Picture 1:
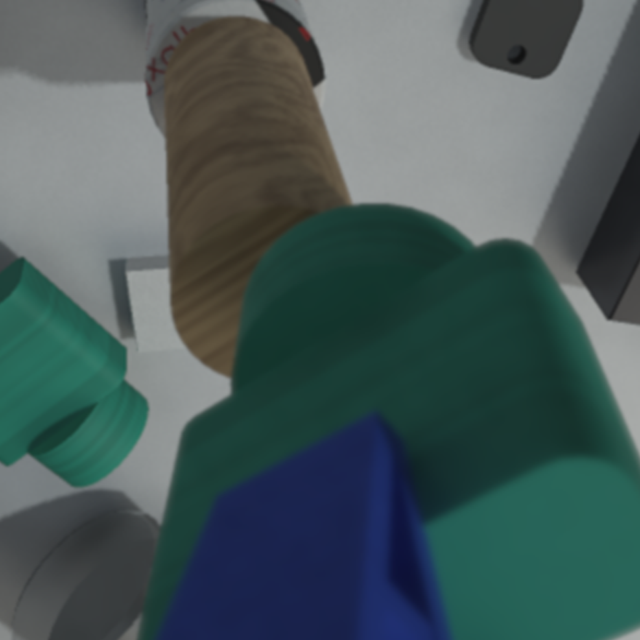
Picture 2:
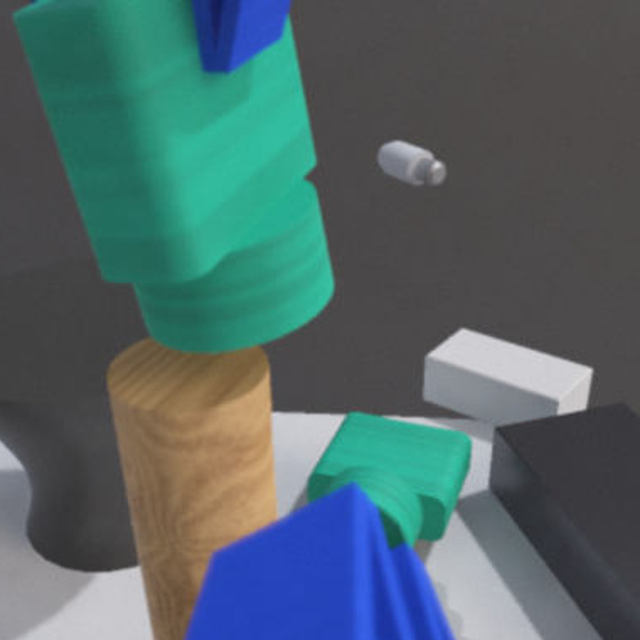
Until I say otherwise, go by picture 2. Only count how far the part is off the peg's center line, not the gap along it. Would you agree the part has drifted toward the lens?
No
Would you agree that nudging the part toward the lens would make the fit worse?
No
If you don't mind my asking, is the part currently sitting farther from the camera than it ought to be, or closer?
farther
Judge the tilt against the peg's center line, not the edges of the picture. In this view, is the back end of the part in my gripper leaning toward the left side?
Yes
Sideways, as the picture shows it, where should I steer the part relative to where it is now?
Further left
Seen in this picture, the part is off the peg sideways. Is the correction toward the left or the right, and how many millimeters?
Toward the left, 8 mm
